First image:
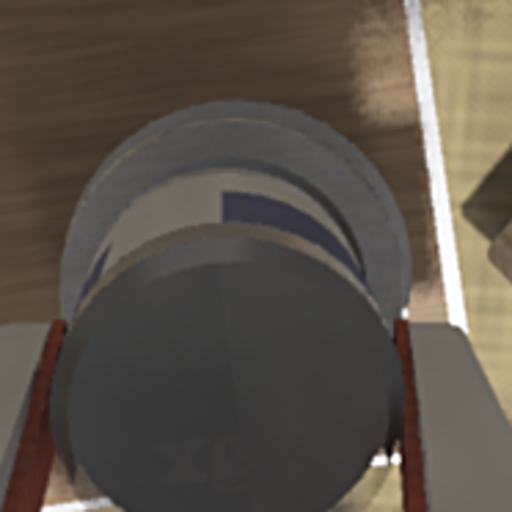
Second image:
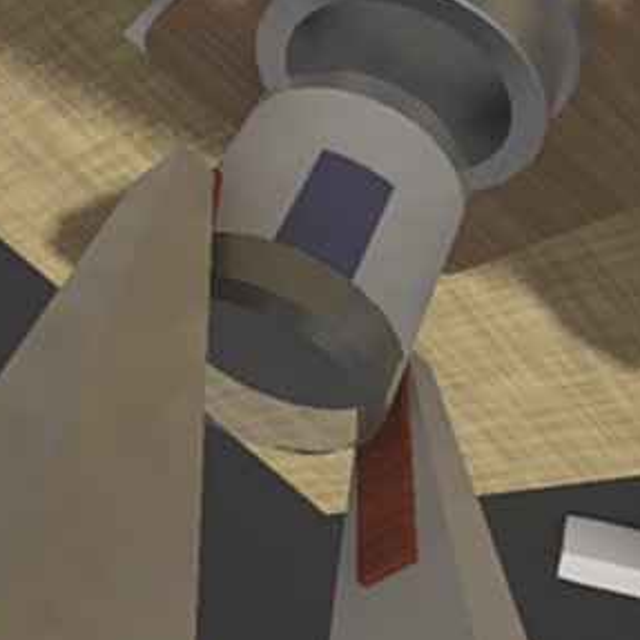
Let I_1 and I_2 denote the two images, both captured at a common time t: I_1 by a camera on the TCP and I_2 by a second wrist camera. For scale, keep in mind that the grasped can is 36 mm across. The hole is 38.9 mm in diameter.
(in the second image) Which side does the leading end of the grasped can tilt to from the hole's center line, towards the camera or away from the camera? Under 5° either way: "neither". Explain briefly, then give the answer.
Leading end at [362, 152]
30 mm back along its center line: [290, 296]
If it were straight, that would be at [289, 309]
The difference has a component of 11.2 px towards the camera
At about 3.32 px/mm, that's 11.2 / 3.32 = 3.4 mm
Its tail end leans asin(3.4 / 30) = 7° that way, so its leading end points away from the camera
Final answer: away

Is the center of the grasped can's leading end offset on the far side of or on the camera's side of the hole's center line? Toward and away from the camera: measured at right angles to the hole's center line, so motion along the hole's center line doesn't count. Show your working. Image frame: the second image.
Leading end at [362, 152], hole at [395, 93]
Gap along the axis ≈ 12.6 mm
Pushed straight in, it lands at [389, 96]
Its miss has a component of 5.6 px away from the camera
Scale that way ≈ 3.94 px/mm
Offset = 5.6 / 3.94 = 1.4 mm
Final answer: far side
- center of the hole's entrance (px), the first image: [232, 292]
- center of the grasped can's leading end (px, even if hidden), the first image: [225, 297]
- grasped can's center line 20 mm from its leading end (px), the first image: [227, 343]
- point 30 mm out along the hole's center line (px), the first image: [216, 337]
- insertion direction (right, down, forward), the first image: [-0.01, -0.13, 0.99]
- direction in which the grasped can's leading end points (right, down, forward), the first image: [-0.08, -0.21, 0.97]
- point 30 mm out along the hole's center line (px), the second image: [329, 237]
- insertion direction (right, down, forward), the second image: [0.34, -0.74, 0.58]
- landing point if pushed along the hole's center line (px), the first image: [231, 281]
